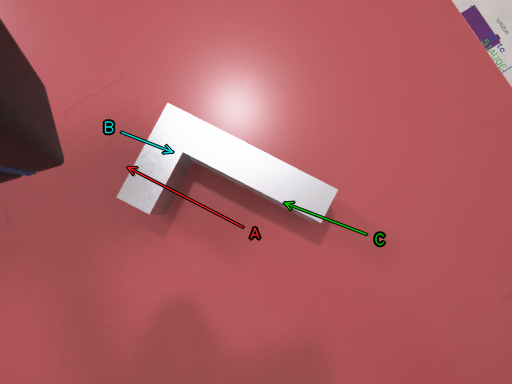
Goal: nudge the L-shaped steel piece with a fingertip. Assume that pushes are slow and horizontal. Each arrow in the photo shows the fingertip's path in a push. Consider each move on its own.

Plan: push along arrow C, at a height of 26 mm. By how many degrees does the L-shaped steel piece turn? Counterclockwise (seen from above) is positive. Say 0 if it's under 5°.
0

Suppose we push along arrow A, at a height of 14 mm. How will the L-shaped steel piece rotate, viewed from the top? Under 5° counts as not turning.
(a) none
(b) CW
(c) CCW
b

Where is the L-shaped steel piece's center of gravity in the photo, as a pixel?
[221, 169]
